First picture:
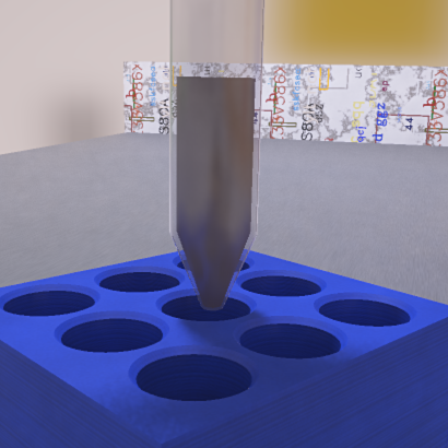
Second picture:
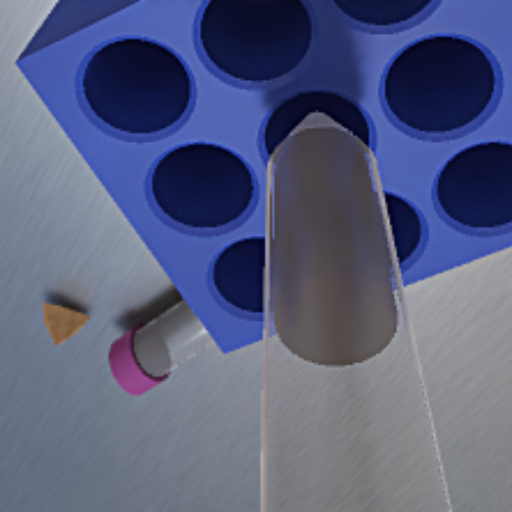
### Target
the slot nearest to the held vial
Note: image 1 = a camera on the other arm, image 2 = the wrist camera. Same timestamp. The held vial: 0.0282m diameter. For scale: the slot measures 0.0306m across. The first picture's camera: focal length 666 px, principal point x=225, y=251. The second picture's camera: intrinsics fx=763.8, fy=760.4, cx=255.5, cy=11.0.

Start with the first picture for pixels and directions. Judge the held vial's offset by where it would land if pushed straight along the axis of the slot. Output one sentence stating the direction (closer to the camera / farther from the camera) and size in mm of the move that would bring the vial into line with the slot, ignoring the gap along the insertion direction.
Move it 6.8 mm farther from the camera.
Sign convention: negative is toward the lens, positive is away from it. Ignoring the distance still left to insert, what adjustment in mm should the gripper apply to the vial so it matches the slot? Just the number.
6.8
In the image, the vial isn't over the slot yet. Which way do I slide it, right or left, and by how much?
Left, 2.1 mm
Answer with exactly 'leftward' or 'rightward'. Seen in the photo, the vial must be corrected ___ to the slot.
leftward
